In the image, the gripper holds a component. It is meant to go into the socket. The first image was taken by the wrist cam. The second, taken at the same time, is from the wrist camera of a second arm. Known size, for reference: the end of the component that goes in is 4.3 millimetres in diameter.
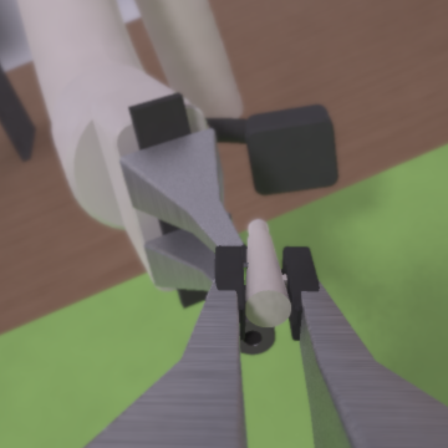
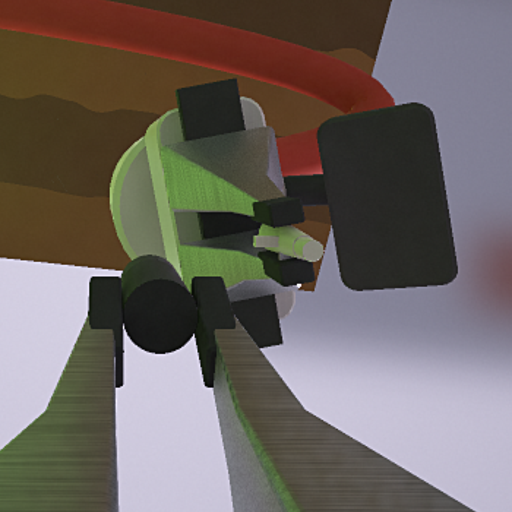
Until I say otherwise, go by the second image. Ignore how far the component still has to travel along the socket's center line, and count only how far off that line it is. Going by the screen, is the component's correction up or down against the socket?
The correction is down on the screen.

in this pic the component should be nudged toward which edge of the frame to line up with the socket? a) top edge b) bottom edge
b

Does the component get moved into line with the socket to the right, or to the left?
left

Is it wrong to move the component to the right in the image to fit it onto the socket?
Yes

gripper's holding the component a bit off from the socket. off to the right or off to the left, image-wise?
to the right
